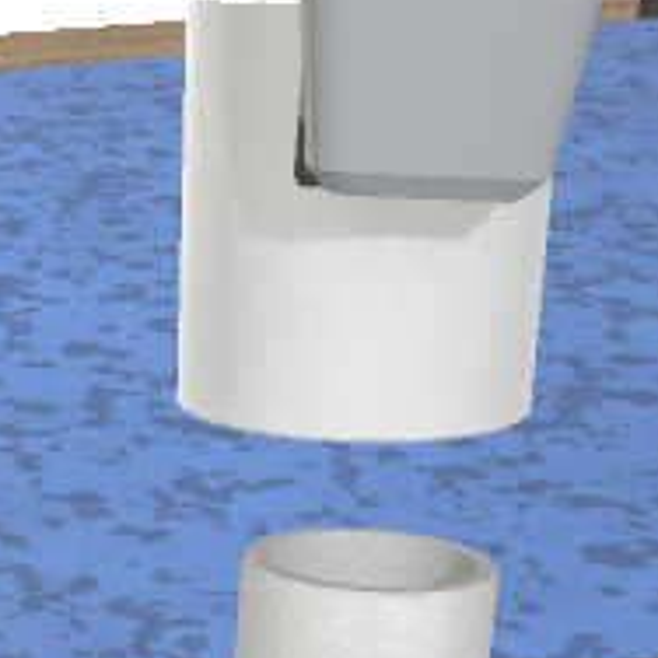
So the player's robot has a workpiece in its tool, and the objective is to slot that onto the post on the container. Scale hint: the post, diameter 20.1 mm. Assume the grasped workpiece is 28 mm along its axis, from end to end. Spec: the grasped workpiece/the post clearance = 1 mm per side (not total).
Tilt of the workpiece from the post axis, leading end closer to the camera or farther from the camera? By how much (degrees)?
farther, 1°
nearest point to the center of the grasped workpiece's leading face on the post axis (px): (385, 401)
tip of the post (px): (370, 558)
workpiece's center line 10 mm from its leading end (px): (360, 267)
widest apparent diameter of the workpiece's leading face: 352 px
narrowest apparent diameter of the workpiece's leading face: 73 px

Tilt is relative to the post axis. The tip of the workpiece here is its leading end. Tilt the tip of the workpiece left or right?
Left

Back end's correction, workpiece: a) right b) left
a
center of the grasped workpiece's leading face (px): (352, 404)
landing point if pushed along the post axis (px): (337, 562)
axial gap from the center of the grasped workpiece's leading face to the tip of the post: 12 mm
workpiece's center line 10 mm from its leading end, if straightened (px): (364, 267)
